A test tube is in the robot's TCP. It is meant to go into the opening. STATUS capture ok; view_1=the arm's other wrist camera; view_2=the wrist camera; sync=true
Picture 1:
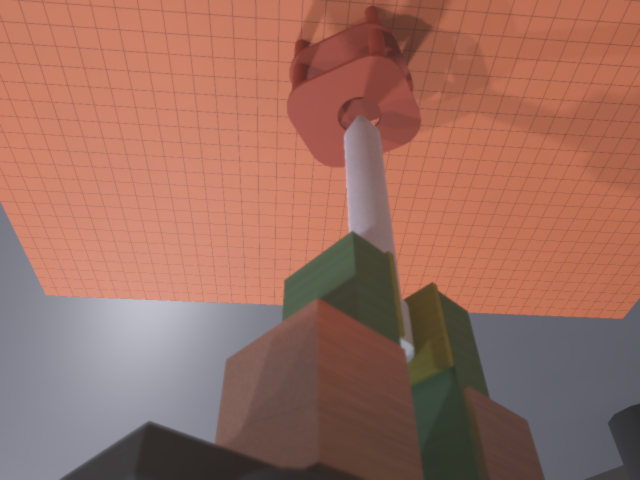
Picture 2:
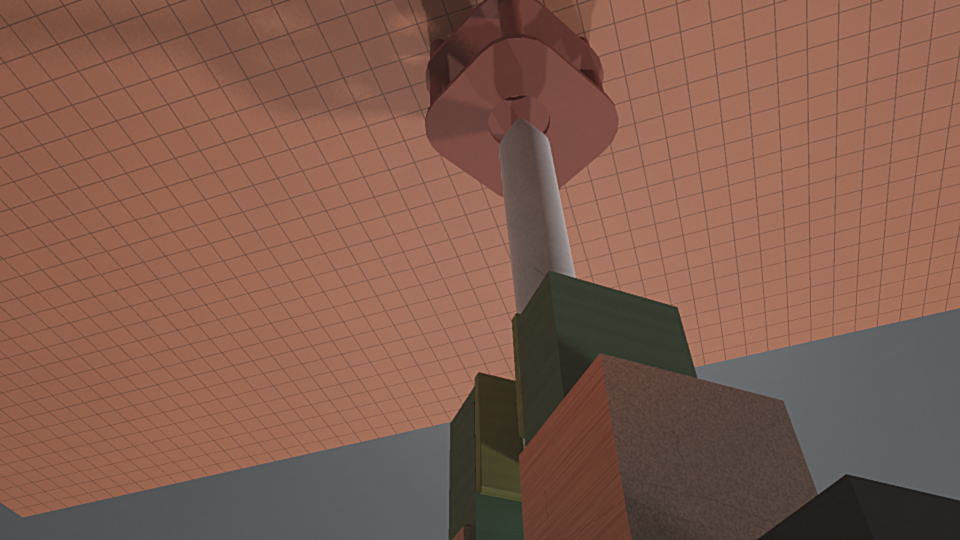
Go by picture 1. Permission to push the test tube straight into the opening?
Yes. It's lined up and straight, so push it straight in.
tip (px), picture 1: [360, 118]
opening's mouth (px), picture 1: [359, 116]
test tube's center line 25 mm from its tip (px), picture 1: [365, 168]
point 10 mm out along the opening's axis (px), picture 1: [361, 134]
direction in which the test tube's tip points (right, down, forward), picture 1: [-0.01, -0.72, 0.70]
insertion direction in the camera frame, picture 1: [-0.01, -0.72, 0.70]
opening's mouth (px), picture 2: [519, 122]
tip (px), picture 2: [520, 123]
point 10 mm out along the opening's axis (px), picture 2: [523, 148]
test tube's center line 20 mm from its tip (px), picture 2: [528, 177]
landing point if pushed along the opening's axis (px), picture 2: [519, 121]
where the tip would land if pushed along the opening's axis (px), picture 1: [360, 116]
